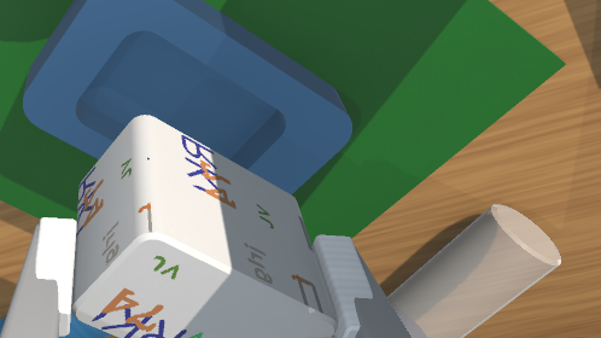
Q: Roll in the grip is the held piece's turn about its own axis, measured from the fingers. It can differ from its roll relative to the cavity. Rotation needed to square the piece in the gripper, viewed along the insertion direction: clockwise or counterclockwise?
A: Counterclockwise
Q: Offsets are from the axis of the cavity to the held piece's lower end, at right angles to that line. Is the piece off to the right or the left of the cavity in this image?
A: The left
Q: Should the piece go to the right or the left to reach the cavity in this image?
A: The right
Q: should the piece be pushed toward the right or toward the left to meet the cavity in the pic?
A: toward the right
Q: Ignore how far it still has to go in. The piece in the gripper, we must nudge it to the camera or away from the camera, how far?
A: To the camera, 2.1 mm.
